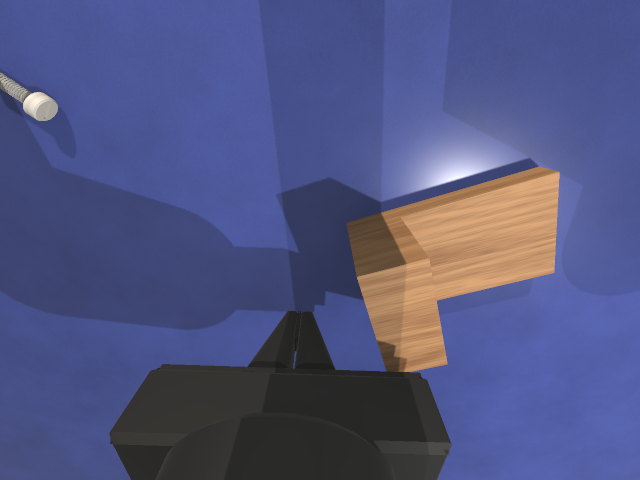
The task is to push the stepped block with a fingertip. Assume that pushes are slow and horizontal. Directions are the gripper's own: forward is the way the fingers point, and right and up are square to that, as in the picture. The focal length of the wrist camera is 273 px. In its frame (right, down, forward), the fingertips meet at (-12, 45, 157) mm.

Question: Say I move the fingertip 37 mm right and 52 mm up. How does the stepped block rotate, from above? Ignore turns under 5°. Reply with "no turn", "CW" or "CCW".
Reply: CW

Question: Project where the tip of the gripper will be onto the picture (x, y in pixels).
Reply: (375, 237)

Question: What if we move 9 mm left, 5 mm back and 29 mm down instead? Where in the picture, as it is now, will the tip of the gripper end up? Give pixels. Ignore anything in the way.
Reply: (283, 360)
